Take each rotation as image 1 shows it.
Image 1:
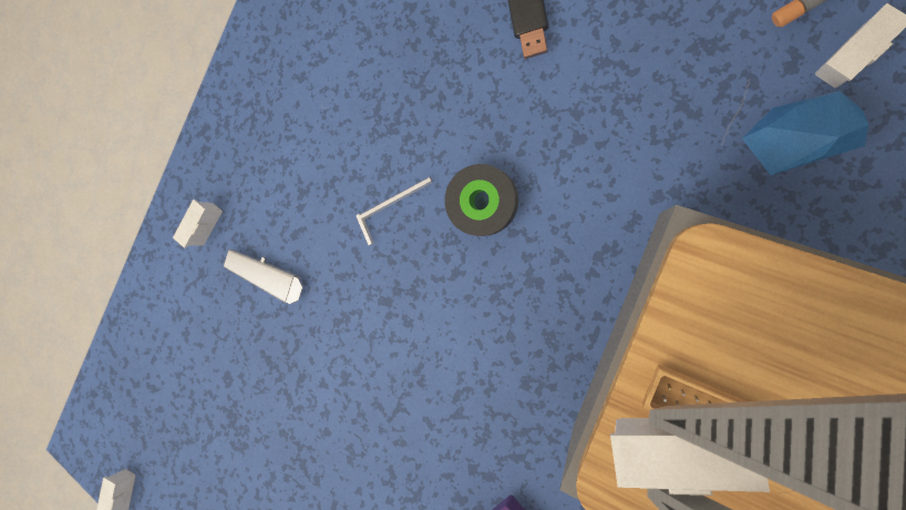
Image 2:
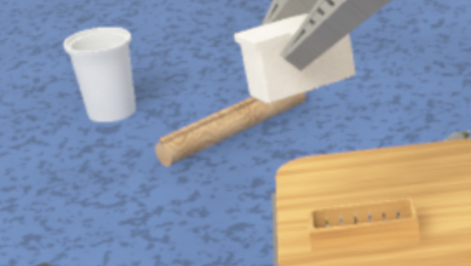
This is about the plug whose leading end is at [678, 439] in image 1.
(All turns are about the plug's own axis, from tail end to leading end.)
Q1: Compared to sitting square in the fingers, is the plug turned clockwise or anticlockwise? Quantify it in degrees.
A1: 9 degrees anticlockwise
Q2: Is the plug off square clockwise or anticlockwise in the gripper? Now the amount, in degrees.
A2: 9 degrees anticlockwise
